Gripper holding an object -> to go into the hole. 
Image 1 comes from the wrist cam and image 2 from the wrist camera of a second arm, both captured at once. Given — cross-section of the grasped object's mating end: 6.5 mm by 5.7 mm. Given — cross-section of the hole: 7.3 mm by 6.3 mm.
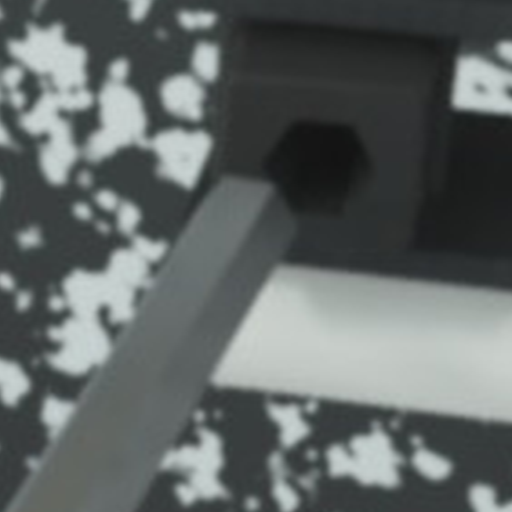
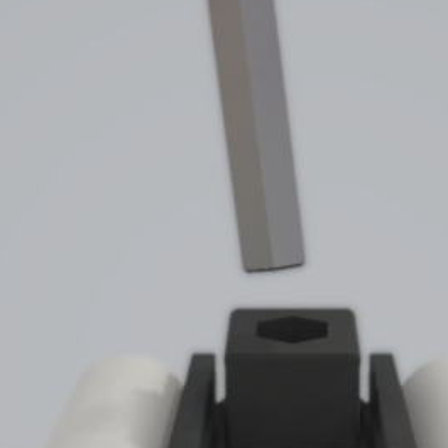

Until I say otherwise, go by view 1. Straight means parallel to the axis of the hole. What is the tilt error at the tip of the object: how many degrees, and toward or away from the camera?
9° toward the camera
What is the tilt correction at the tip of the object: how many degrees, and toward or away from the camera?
9° away from the camera
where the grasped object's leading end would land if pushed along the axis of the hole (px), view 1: (257, 185)
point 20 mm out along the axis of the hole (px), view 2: (292, 98)
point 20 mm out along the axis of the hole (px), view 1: (287, 316)
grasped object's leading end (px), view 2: (275, 268)
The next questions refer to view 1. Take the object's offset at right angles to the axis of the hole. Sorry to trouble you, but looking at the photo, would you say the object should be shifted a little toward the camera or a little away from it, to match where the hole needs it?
toward
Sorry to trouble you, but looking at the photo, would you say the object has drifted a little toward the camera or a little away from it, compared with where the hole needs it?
away
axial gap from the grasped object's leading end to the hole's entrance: 4 mm
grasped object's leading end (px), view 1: (250, 215)
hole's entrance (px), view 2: (292, 329)
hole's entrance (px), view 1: (318, 168)
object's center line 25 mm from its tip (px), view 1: (110, 445)
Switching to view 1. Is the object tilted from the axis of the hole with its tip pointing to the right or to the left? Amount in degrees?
right, 11°
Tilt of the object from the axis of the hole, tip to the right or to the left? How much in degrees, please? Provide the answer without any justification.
right, 11°
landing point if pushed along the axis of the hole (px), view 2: (275, 315)
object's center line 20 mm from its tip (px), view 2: (246, 38)
